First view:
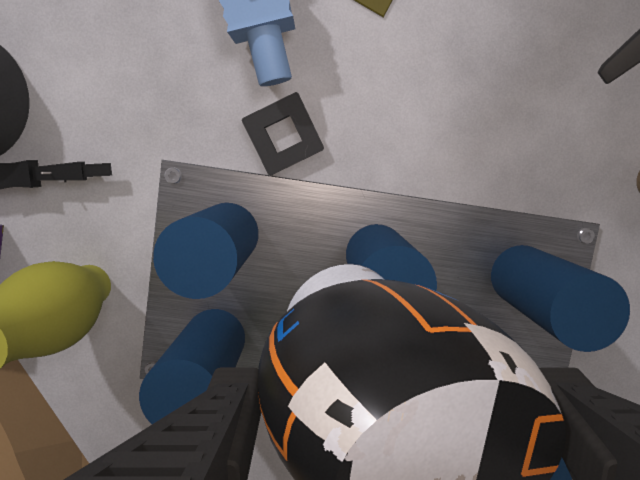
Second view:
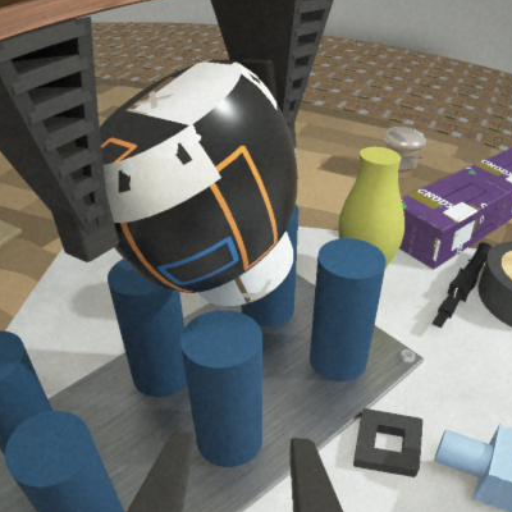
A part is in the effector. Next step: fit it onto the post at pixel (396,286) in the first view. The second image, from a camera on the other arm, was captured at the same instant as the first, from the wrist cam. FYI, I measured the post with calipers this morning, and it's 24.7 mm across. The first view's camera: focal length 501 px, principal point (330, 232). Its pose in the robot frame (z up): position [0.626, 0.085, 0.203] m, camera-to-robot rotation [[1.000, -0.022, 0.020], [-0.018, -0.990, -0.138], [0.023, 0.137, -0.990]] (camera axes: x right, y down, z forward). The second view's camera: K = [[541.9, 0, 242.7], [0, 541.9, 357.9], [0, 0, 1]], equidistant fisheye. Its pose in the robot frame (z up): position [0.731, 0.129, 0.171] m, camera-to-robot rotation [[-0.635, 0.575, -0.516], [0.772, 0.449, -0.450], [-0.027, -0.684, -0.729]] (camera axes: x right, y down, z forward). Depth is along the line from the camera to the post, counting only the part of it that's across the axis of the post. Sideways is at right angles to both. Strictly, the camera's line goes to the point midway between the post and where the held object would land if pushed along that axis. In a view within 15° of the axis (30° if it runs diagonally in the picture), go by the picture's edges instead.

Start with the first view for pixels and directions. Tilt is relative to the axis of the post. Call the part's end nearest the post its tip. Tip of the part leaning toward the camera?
Yes
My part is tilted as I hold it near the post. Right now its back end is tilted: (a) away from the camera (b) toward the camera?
a
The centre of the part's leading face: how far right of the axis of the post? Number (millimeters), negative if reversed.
-18
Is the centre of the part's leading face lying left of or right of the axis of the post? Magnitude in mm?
left, 18 mm
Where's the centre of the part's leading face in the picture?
(341, 319)
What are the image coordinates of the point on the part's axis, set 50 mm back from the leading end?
(435, 435)
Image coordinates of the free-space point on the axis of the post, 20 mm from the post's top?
(407, 304)
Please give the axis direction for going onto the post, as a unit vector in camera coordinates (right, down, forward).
[-0.02, -0.14, 0.99]
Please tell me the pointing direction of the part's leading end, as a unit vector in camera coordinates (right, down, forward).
[-0.32, -0.26, 0.91]
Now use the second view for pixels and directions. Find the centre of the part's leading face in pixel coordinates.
(242, 265)
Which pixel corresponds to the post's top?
(221, 337)
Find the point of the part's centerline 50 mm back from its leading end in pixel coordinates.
(176, 132)
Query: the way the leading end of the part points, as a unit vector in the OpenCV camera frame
[0.32, 0.54, 0.78]
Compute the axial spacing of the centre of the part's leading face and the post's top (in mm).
14 mm
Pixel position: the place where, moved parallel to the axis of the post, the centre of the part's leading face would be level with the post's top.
(243, 300)
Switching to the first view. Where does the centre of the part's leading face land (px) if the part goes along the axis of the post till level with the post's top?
(339, 304)
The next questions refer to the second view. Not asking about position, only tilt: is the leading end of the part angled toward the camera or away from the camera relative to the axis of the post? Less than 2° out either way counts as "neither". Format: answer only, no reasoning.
away
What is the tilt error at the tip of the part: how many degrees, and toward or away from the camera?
7.6° away from the camera
